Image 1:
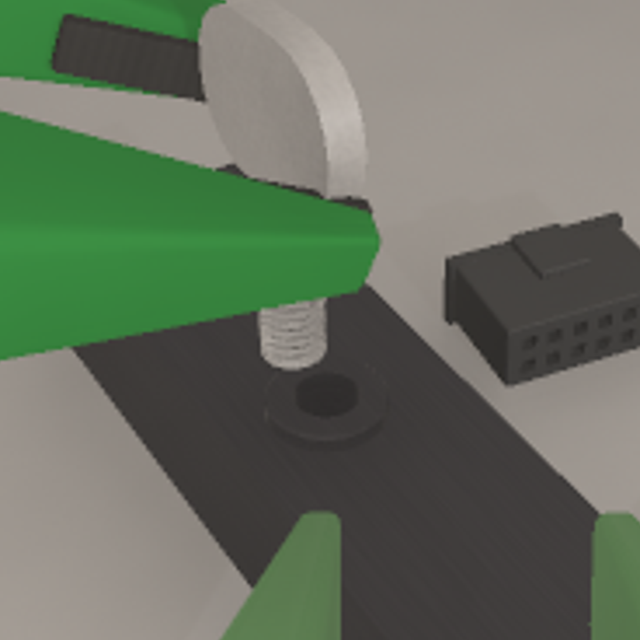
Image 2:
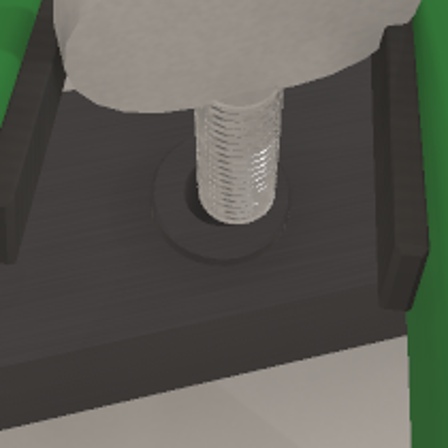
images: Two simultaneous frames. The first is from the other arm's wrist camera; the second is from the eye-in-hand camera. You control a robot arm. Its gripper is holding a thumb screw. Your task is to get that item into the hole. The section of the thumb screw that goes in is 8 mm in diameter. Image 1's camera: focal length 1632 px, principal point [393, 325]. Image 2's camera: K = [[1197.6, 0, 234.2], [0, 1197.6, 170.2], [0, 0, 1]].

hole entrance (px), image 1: [326, 394]
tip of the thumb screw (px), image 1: [293, 350]
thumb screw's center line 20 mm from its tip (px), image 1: [285, 204]
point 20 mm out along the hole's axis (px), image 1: [323, 263]
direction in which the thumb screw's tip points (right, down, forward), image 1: [0.01, 0.82, 0.58]
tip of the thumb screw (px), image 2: [236, 190]
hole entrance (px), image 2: [221, 192]
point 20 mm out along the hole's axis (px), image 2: [235, 98]
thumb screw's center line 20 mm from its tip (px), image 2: [238, 87]
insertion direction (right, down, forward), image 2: [-0.07, 0.46, 0.89]
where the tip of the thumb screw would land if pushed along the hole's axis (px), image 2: [230, 227]
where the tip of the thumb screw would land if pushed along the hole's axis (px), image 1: [296, 406]
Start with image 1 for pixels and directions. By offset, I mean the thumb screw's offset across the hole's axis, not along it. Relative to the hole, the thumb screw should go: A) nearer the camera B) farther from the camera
B
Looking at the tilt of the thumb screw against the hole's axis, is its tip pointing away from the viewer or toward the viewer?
toward
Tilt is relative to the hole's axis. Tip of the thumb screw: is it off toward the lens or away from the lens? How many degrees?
Toward the lens, 4°
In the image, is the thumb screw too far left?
Yes
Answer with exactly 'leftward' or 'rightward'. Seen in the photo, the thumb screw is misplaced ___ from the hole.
leftward
